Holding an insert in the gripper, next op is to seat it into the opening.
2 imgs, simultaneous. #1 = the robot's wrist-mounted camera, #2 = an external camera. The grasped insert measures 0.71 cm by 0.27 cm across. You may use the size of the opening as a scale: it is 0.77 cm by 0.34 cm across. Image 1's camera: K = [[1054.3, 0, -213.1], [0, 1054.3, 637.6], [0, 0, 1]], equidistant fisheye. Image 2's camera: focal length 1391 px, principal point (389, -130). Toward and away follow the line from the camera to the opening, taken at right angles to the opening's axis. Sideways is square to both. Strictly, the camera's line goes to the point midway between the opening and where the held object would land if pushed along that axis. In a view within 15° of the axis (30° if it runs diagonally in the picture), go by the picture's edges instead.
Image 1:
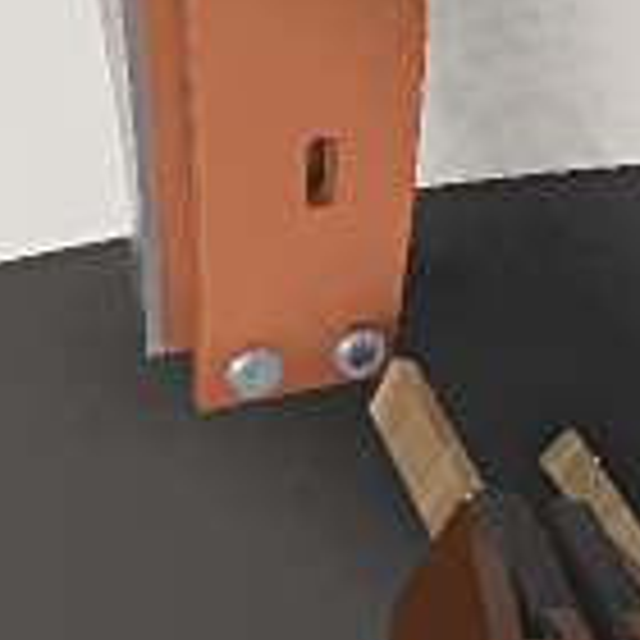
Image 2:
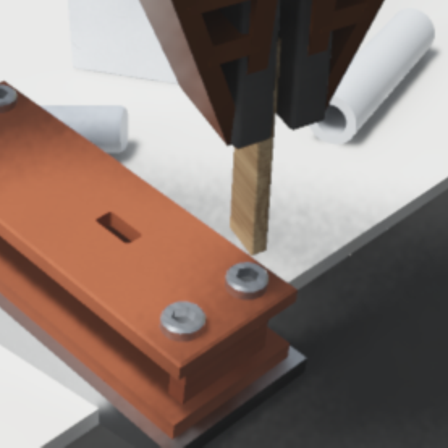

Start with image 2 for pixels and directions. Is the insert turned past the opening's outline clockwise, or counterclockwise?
clockwise
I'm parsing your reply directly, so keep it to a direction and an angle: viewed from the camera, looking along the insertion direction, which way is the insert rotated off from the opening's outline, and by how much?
clockwise 16°
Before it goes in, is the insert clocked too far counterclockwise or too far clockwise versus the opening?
clockwise
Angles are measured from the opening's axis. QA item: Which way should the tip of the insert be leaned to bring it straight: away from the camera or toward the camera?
The tip should be leaned 4° toward the camera.
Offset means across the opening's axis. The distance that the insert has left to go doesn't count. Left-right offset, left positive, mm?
-19.4 mm
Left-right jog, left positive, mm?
19.4 mm
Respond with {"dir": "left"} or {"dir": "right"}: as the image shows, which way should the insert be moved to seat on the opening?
{"dir": "left"}
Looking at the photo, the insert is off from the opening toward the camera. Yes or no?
Yes
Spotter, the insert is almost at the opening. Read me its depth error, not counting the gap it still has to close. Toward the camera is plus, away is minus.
+10.5 mm
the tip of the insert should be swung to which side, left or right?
left
